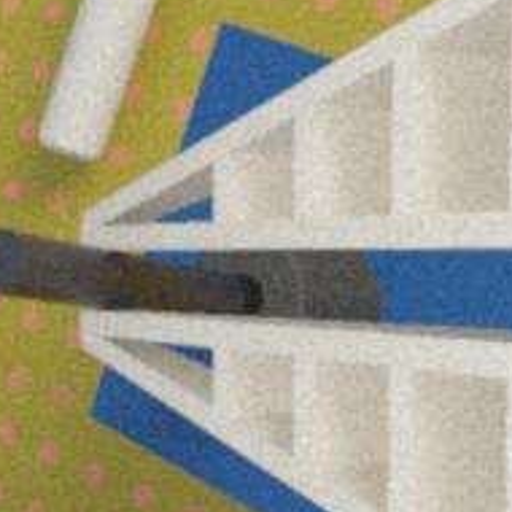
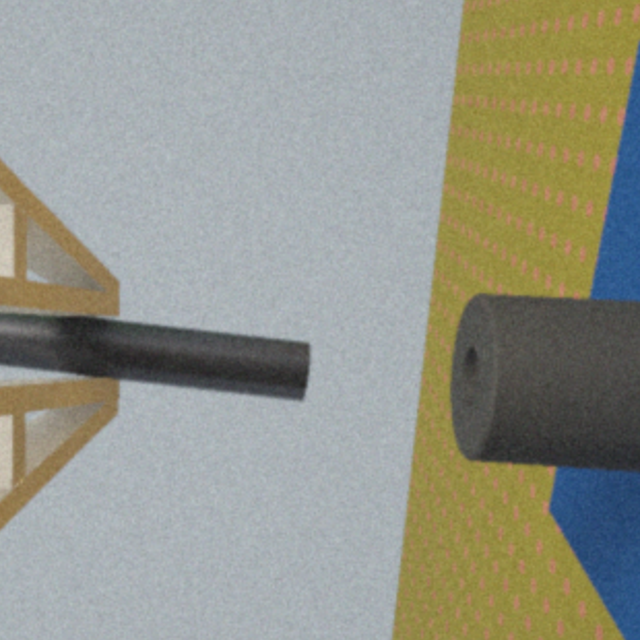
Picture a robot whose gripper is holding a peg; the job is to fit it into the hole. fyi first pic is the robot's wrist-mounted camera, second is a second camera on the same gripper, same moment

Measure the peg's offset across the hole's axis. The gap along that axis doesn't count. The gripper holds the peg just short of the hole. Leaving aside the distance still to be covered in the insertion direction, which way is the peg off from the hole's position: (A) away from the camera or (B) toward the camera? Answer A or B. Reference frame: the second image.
B

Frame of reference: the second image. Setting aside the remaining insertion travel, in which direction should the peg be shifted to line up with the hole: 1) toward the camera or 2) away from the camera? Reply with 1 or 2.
2

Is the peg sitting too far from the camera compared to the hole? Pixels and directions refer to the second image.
No

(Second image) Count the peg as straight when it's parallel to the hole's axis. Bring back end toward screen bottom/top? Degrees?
Toward screen bottom, 3°

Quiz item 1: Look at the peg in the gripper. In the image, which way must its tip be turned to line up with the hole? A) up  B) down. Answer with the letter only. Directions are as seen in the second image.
A

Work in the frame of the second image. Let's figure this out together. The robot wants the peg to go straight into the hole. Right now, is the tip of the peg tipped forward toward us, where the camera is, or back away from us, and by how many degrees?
Back away from us, 2 degrees.
